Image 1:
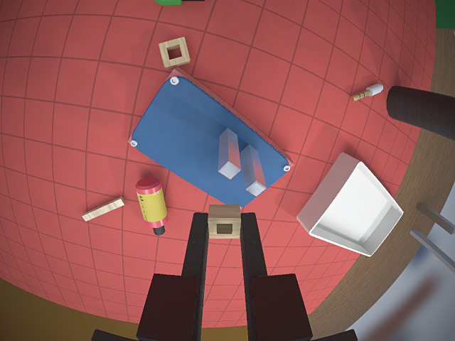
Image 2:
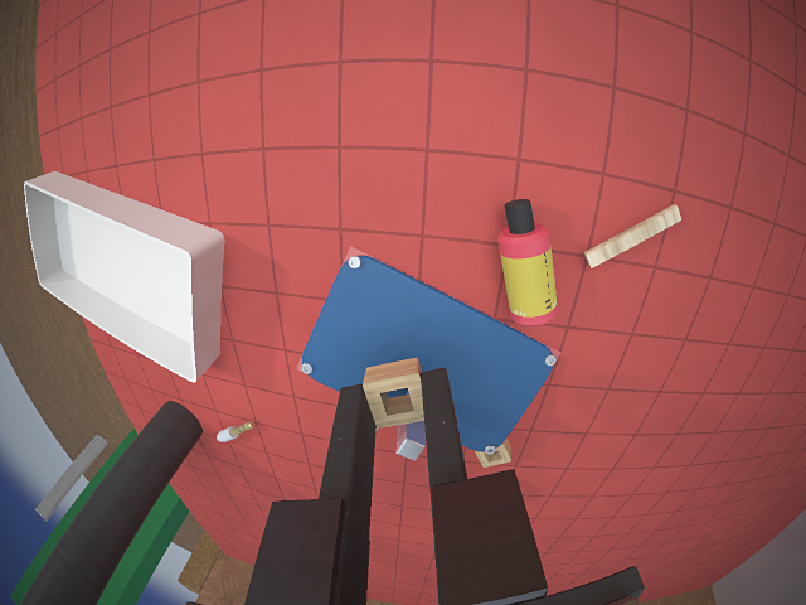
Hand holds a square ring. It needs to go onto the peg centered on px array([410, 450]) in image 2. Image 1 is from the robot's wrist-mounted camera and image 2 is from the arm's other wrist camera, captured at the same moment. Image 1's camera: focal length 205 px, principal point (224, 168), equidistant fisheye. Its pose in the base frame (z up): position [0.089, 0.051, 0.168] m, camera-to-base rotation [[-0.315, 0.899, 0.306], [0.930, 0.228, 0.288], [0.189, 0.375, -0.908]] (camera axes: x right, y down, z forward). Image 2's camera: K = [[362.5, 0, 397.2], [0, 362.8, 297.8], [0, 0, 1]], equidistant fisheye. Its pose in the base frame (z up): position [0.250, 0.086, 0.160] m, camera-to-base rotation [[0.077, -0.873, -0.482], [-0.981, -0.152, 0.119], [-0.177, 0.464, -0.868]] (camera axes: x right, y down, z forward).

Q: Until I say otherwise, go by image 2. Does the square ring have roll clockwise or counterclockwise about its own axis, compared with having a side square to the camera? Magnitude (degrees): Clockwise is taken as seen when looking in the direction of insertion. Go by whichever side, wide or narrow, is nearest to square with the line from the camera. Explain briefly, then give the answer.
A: Across its leading end, its midline runs from (372, 389) to (423, 379)
Square to the camera, that would run from (371, 383) to (424, 386)
So it's rolled about 17° counterclockwise
Final answer: 17° counterclockwise

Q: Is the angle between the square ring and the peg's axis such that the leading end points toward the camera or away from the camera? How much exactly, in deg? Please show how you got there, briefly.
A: Leading end at (398, 384)
10 mm back along its center line: (397, 399)
If it were straight, that would be at (396, 397)
The difference has a component of 1.7 px away from the camera
At about 2.49 px/mm, that's 1.7 / 2.49 = 0.7 mm
Its rear end leans asin(0.7 / 10) = 4° that way, so its leading end points toward the camera
Final answer: 4° toward

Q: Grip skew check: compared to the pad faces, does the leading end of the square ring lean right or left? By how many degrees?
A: 0°

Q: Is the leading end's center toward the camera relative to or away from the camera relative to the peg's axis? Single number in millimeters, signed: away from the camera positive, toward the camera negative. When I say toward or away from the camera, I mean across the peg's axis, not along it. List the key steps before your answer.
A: Image 2: leading end at (398, 384), peg at (410, 450)
Image 1: leading end at (224, 215), peg at (229, 171)
Let g be the gap along the axis, d the offset away from image 2's camera, and s the offset to the right in image 2
s ≈ -6.6 mm
In image 2 it looks -24.7 mm out along the axis: 0.6 g + 0.8 d + 0.03 s = -24.7
In image 1 it looks 28.9 mm out along the axis: 0.6 g - 0.76 d - 0.25 s = 28.9
Solving: g = 3.4 mm, d = -33.2 mm
Final answer: -33.2
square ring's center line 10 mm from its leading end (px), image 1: (224, 226)
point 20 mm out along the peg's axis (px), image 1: (230, 195)
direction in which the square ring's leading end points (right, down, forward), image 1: [0.00, -0.53, 0.85]
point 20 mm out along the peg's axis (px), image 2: (409, 481)
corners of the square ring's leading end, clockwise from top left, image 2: (365, 367), (417, 356), (429, 401), (379, 410)
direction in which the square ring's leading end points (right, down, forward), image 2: [0.03, -0.28, 0.96]
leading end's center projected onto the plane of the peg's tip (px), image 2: (398, 380)
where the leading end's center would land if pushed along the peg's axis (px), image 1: (224, 211)

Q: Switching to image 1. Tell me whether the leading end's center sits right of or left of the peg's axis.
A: left

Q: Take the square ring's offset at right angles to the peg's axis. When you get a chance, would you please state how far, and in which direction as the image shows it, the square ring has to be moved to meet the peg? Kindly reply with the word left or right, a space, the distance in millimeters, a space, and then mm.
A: right 3.4 mm
